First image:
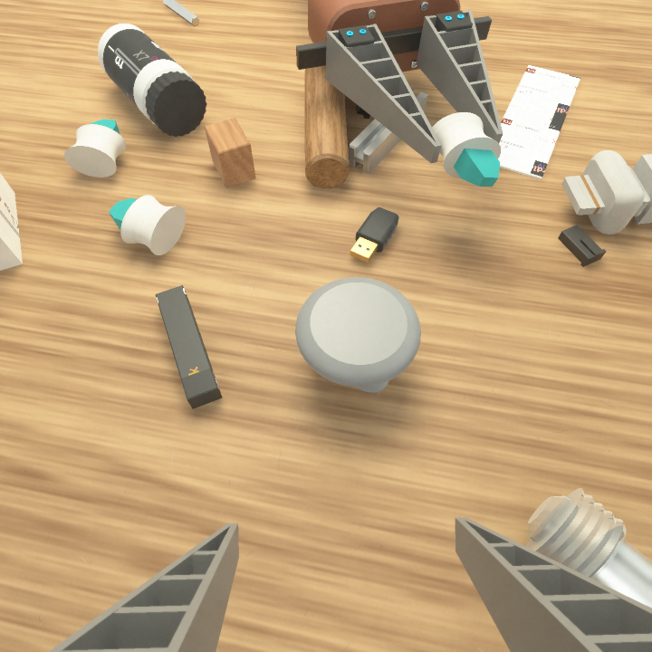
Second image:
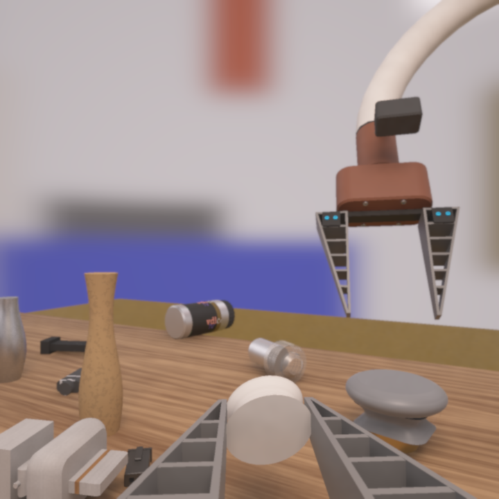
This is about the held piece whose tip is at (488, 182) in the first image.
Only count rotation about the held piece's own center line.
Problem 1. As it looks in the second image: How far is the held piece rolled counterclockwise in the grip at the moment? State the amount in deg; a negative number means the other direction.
16
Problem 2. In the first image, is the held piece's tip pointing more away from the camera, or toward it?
Toward
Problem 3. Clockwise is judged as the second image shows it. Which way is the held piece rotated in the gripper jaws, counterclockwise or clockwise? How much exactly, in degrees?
Counterclockwise, 16°
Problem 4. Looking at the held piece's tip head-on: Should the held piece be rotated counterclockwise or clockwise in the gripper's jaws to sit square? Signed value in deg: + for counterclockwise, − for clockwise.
16
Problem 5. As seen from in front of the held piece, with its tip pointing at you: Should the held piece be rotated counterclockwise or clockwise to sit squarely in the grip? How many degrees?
Counterclockwise, 16°
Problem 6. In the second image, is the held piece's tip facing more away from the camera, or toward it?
Away
